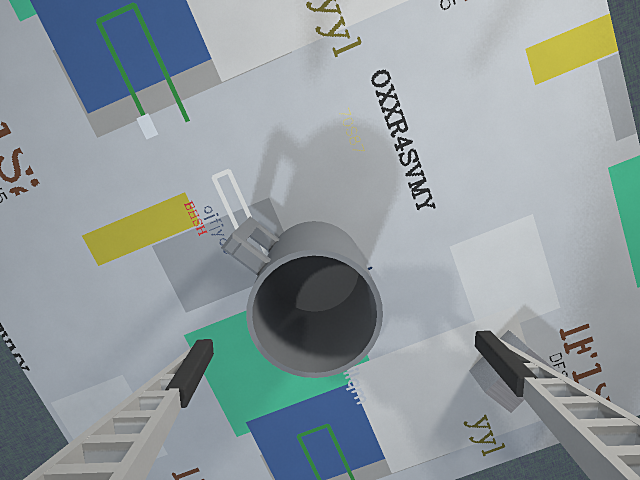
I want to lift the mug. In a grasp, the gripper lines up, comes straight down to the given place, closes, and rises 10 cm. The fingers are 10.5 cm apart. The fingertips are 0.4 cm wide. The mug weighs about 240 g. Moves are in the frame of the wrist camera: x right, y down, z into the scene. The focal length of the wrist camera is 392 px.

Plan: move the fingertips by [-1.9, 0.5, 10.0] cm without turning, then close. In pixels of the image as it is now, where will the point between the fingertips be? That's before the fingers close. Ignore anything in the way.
[305, 311]

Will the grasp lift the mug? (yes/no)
yes

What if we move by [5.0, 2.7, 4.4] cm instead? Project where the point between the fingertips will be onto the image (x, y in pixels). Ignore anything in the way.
[435, 371]
